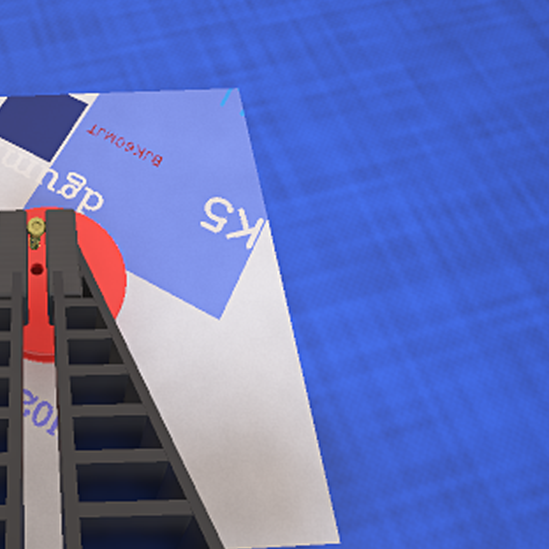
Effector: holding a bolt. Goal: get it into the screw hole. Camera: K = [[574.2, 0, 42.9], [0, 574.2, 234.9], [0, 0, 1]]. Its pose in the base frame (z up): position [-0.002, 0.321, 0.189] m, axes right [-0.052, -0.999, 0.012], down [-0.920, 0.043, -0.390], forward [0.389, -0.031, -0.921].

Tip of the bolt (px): [33, 245]
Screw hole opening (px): [36, 269]
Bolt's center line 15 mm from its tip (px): [35, 230]
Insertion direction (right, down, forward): [-0.01, 0.39, 0.92]
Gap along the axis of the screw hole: 16.9 mm
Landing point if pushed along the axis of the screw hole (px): [34, 265]
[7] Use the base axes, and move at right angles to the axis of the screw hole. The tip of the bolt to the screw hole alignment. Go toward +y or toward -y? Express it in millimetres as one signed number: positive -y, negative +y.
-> 0.8
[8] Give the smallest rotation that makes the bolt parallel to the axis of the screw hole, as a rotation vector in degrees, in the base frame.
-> [-2, 7, 0]
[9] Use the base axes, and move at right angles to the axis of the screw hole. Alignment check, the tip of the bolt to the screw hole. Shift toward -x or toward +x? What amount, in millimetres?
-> -x, 1.2 mm
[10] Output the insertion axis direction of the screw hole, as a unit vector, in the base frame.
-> [0.00, 0.00, -1.00]
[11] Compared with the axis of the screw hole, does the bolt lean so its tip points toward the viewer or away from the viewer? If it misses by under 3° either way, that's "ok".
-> Away
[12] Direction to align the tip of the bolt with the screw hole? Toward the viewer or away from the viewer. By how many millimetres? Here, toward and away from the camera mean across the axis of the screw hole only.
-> Toward, 1.2 mm
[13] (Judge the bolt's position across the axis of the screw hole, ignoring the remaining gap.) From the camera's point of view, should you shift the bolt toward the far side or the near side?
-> The near side
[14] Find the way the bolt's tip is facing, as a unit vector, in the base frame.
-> [0.13, 0.03, -0.99]
